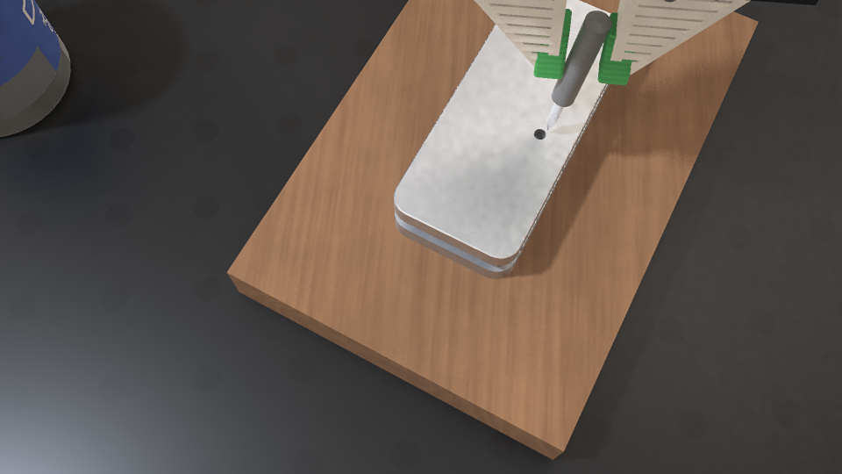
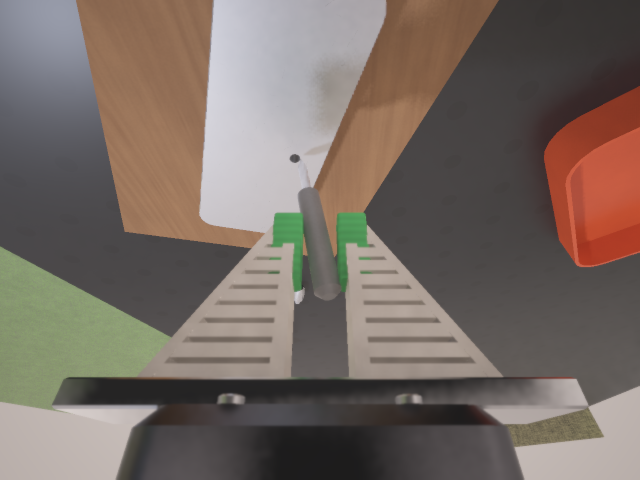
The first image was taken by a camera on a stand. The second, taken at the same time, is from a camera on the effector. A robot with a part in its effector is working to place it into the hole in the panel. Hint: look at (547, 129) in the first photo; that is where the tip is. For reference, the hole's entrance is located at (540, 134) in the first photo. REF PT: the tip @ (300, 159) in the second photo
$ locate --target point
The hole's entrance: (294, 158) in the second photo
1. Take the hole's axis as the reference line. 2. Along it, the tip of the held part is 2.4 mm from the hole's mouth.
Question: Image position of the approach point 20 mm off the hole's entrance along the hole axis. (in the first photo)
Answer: (548, 105)

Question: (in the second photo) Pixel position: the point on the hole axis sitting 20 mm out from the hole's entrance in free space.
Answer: (296, 190)

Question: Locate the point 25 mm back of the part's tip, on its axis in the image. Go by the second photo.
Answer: (309, 200)

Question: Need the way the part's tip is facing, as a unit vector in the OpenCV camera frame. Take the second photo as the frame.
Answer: [-0.16, -0.77, 0.62]

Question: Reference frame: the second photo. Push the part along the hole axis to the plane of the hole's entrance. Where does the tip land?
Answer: (300, 155)

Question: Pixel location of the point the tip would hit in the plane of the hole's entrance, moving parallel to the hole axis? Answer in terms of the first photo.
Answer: (546, 132)

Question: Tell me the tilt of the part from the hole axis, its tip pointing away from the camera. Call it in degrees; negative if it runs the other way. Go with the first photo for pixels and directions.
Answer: -1
